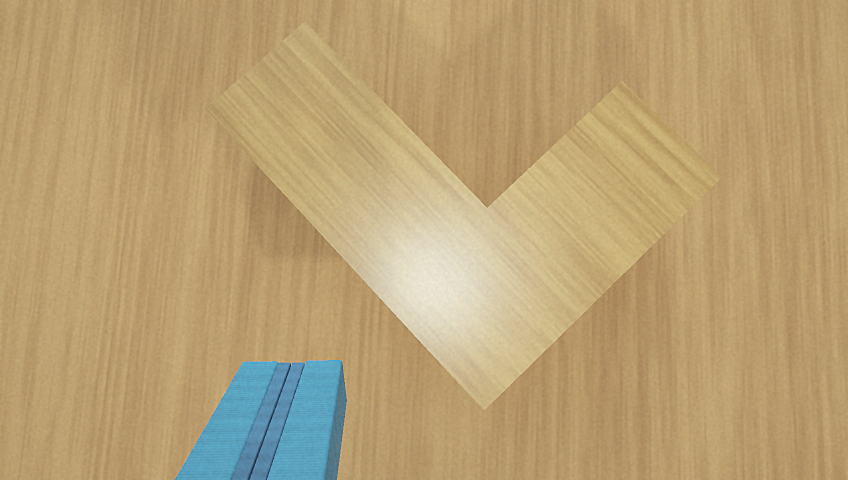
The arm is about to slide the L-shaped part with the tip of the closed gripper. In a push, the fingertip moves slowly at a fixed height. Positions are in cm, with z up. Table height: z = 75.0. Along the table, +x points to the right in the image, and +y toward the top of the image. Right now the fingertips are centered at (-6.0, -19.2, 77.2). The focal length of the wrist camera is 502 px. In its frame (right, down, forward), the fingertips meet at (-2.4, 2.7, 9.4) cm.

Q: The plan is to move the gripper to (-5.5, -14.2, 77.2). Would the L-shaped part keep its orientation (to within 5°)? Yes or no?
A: No

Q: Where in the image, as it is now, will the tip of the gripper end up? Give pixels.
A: (326, 122)
